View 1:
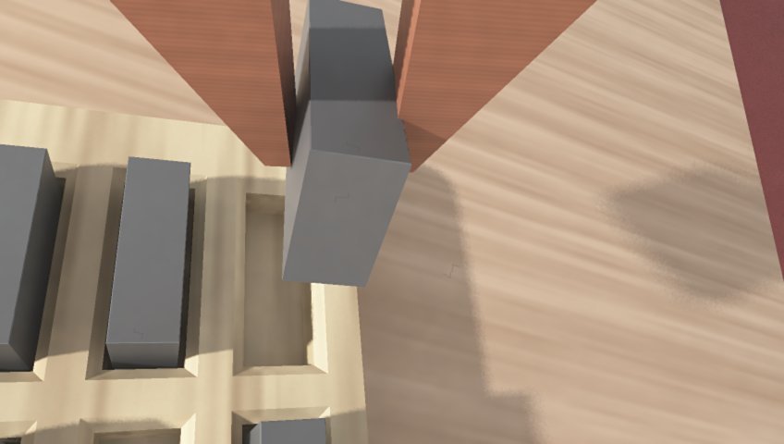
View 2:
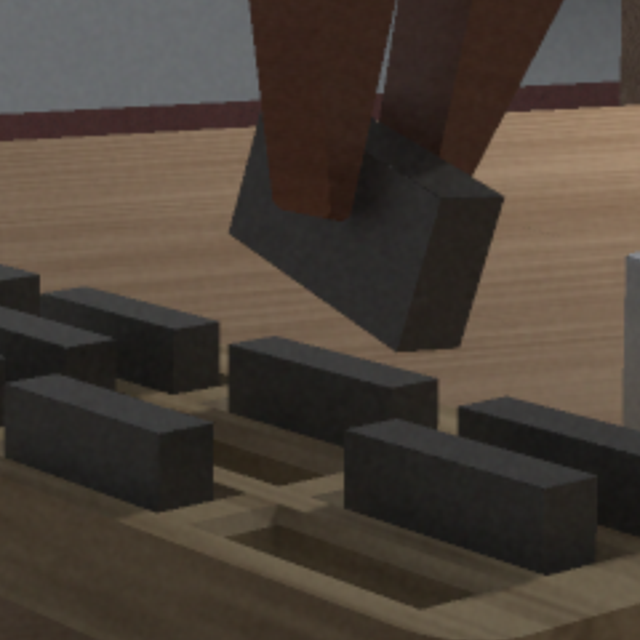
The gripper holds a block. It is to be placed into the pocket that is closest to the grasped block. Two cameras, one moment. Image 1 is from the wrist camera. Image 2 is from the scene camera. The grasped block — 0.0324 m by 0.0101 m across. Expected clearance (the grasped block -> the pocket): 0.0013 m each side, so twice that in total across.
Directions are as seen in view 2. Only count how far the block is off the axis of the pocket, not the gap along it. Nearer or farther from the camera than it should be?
farther

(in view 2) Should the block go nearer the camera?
Yes

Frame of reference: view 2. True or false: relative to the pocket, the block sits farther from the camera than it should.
True

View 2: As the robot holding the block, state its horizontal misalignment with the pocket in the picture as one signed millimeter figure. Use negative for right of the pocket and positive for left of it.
+1.0 mm

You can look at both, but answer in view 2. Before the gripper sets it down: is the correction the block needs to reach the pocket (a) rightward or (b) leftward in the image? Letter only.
a

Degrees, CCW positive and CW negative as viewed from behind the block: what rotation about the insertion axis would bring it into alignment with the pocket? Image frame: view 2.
5°

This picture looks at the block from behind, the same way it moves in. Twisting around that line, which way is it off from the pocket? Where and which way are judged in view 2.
Clockwise.

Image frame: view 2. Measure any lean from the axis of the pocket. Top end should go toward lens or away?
away

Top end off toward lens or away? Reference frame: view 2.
toward

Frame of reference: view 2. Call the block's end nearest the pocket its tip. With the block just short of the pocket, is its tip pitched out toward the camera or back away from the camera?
Back away from the camera

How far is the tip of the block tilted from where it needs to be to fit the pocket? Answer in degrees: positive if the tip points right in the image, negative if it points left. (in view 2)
-14°

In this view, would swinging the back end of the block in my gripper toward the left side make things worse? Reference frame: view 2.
No
